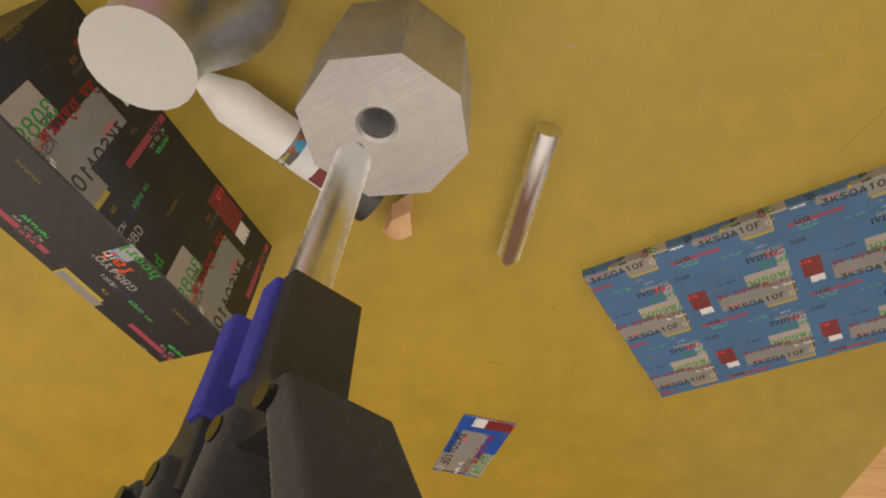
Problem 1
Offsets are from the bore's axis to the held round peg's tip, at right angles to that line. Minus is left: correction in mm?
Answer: 4.1 mm
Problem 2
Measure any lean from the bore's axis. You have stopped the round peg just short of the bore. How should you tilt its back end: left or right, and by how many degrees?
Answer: Right, 2°
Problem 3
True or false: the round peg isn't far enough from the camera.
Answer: True
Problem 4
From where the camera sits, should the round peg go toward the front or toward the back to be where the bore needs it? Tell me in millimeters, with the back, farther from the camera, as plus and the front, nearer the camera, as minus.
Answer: +3.6 mm
